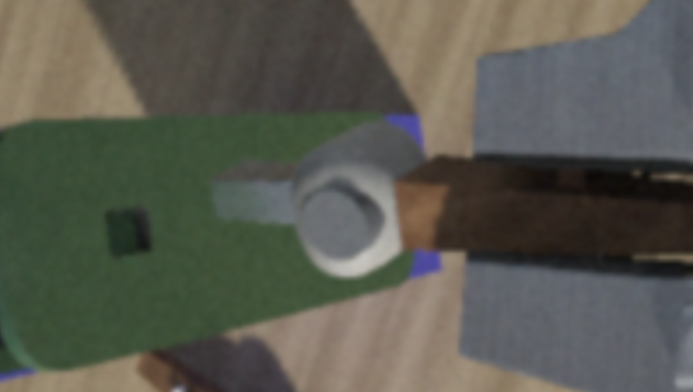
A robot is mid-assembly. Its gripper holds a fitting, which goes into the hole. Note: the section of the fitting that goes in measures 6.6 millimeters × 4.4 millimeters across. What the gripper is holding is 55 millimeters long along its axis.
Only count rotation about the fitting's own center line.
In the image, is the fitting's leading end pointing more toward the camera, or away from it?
away
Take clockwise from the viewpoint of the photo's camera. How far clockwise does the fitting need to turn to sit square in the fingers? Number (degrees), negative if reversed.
20
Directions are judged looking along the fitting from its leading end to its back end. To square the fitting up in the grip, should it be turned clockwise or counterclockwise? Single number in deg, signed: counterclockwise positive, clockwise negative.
20
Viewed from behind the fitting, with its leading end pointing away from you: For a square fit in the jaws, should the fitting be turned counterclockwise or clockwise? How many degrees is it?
clockwise, 20°
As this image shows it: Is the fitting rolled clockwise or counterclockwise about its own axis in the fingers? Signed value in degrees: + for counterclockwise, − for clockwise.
20
